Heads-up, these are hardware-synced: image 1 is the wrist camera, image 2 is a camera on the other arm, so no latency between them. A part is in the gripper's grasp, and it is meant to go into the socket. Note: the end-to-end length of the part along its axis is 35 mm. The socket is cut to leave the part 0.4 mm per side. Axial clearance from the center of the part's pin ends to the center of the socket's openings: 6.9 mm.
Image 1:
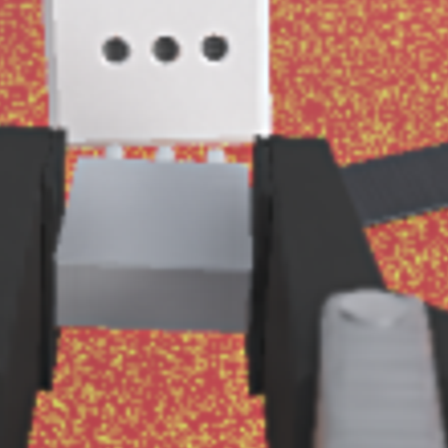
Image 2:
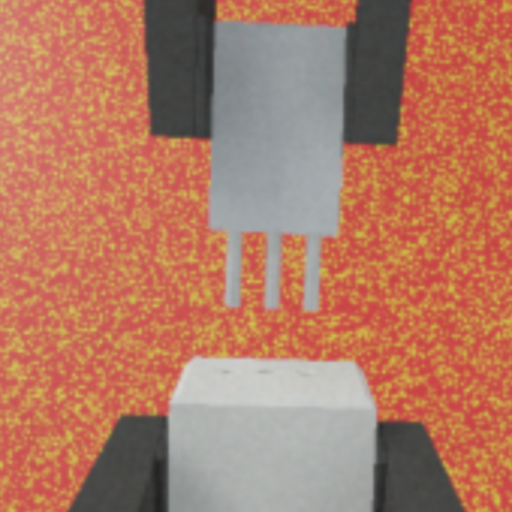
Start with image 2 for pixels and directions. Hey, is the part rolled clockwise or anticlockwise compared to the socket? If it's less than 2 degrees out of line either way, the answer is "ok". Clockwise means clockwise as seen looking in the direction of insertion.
clockwise
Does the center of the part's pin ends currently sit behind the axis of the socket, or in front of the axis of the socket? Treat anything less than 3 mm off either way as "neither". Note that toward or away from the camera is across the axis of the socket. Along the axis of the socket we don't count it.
behind
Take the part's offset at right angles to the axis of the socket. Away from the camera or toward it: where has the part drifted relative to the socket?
Away from it
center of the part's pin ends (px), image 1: (165, 155)
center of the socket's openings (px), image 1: (164, 50)
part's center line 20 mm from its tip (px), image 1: (158, 228)
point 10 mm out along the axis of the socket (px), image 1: (163, 79)
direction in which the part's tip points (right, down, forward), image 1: [-0.05, -0.32, 0.95]
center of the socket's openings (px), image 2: (268, 371)
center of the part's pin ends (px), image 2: (271, 307)
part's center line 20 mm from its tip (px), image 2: (278, 151)
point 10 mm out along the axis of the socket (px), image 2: (270, 291)
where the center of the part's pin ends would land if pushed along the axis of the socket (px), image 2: (270, 360)
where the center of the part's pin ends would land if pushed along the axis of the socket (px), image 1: (166, 133)
